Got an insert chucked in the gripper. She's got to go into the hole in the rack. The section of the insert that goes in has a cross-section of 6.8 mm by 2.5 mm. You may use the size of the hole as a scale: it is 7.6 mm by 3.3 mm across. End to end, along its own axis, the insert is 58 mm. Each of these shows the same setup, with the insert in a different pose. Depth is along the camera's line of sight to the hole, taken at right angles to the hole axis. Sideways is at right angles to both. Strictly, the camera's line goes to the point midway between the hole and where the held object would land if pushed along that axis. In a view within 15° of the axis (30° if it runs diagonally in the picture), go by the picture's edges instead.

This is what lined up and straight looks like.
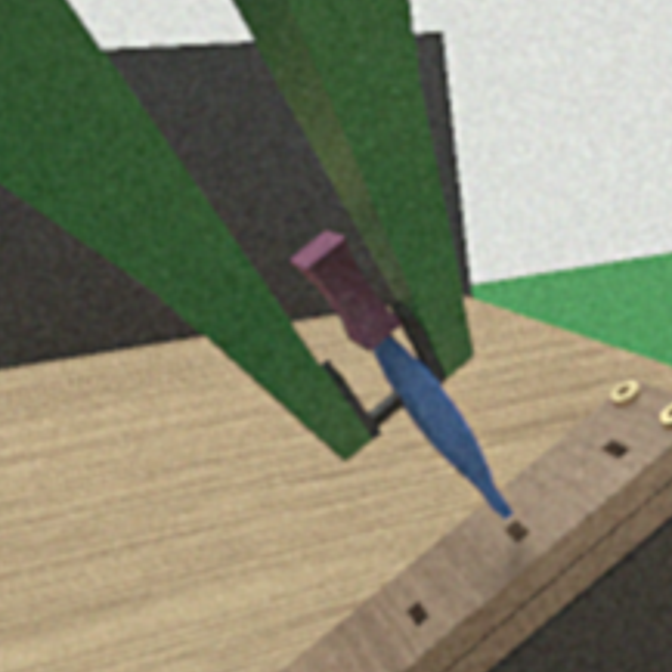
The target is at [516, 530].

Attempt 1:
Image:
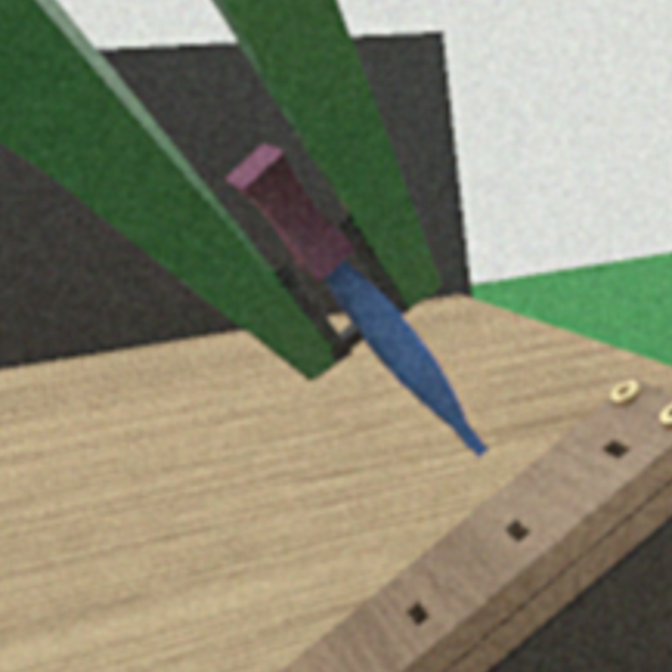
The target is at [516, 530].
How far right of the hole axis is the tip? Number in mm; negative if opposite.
+3

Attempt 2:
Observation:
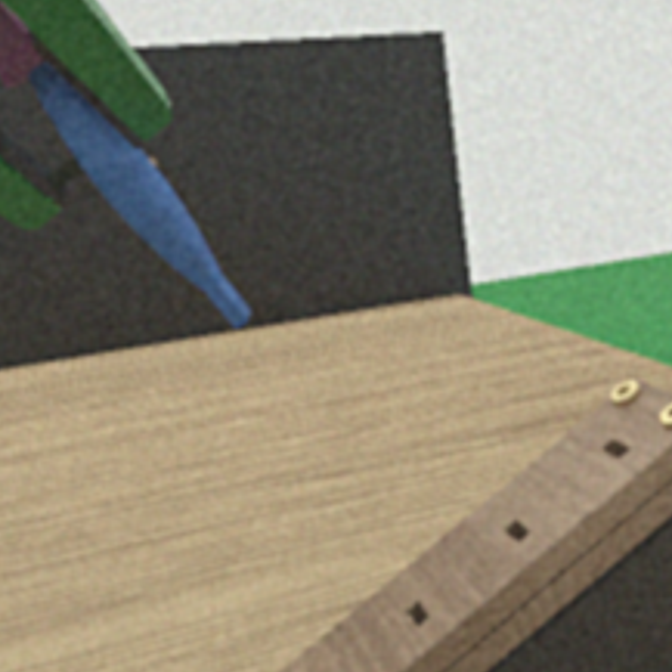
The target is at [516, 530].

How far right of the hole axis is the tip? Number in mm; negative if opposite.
-17

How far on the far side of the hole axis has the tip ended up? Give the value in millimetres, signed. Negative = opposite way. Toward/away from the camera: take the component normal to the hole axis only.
+17
